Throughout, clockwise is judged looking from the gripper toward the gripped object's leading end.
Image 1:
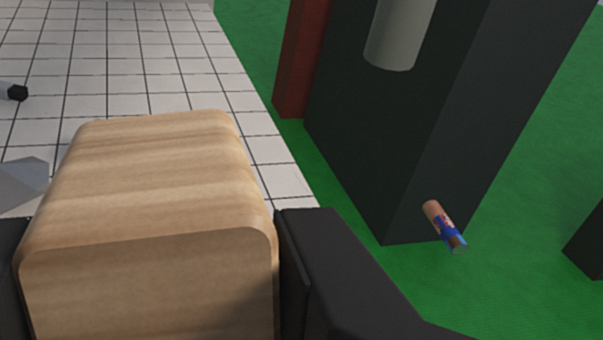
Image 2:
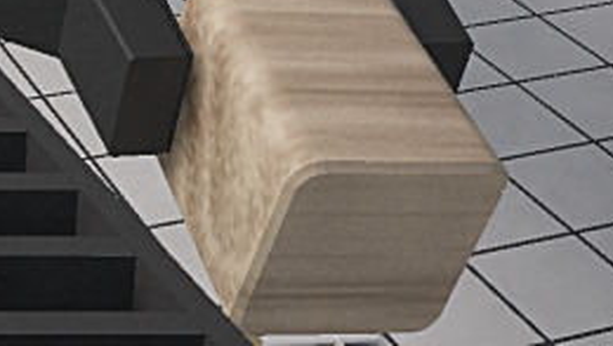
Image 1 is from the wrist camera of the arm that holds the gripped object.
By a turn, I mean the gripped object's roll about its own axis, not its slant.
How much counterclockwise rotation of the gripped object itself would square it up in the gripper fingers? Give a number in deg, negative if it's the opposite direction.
-5.3
